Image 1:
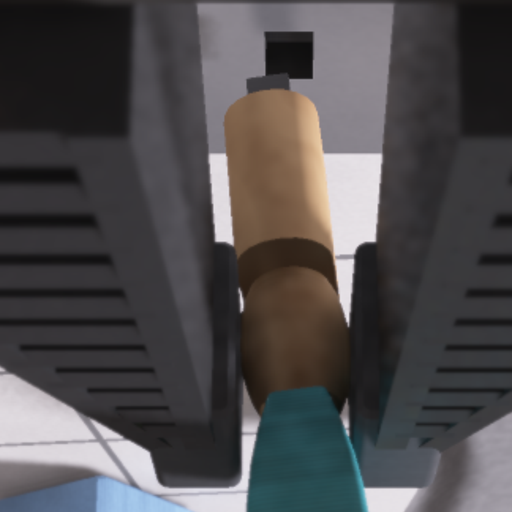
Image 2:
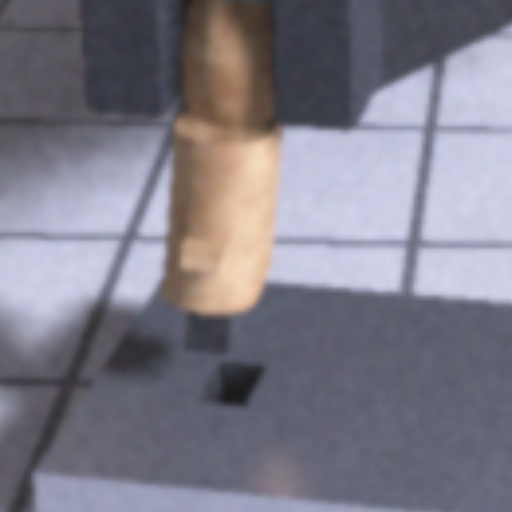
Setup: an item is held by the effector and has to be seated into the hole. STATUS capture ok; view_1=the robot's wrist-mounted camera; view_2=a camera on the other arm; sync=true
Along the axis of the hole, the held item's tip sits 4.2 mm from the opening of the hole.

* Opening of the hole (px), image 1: (289, 56)
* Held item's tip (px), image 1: (271, 98)
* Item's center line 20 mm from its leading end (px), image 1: (290, 294)
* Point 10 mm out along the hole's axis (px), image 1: (288, 157)
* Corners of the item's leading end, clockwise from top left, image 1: (245, 77), (288, 71), (295, 119), (255, 125)
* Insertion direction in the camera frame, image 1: [0.00, -0.96, 0.29]
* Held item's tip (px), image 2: (212, 338)
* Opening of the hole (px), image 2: (232, 383)
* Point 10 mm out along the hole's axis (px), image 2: (228, 277)
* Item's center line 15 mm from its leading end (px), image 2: (226, 169)
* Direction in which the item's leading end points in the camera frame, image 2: [-0.10, 0.97, 0.20]
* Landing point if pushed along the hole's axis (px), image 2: (214, 382)
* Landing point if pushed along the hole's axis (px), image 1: (271, 56)
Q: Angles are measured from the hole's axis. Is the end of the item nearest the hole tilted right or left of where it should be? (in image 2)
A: left
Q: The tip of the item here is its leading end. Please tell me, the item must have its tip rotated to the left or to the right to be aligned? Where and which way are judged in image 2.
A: To the right.
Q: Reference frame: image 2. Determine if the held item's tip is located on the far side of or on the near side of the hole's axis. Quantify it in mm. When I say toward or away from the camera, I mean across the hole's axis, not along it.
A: 0.3 mm to the far side
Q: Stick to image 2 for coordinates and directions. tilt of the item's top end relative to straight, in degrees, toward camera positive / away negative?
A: -5°
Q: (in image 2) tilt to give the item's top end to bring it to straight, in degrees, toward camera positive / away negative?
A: +5°
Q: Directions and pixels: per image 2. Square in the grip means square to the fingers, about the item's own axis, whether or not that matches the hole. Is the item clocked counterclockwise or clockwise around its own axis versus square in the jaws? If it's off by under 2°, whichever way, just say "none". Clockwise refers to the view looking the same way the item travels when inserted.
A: Counterclockwise
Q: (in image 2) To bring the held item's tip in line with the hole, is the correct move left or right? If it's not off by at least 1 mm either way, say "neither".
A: Right
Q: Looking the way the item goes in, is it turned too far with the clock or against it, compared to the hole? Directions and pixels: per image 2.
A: Against it
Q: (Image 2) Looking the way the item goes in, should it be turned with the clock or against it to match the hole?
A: With it
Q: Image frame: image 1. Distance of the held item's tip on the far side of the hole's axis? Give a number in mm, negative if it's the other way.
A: 0.2
